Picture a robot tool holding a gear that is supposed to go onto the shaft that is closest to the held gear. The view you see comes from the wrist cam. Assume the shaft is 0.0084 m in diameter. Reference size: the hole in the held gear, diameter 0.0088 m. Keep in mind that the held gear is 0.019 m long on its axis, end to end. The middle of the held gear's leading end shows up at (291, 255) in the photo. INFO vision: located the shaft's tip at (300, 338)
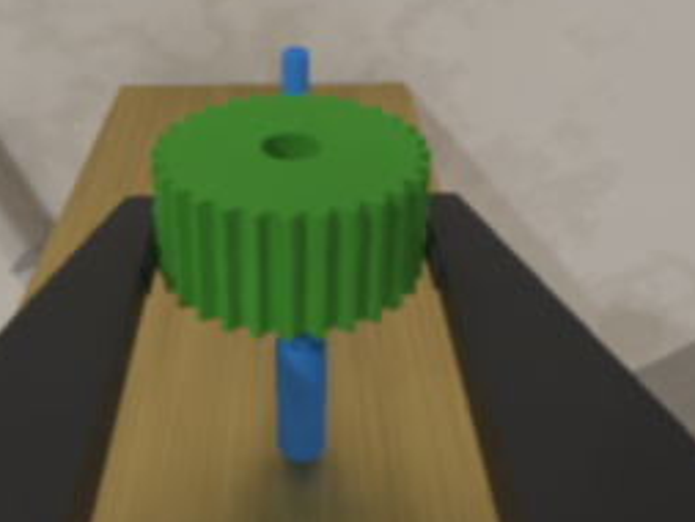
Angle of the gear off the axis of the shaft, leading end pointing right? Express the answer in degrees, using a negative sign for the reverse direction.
0

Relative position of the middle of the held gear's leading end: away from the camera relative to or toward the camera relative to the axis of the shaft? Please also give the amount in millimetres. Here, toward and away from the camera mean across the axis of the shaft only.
1.7 mm away

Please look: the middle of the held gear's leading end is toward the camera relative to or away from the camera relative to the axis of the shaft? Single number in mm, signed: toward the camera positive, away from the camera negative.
-1.7

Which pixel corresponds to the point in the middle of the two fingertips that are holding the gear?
(291, 204)

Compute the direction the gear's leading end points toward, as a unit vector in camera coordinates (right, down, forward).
[0.00, 0.92, 0.38]

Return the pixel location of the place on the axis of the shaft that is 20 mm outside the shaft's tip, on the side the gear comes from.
(299, 230)

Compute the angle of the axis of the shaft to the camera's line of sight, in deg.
51

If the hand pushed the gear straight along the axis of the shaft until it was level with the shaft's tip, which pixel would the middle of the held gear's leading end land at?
(292, 331)

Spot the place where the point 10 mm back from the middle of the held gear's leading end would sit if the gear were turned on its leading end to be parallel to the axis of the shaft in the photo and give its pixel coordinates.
(290, 198)
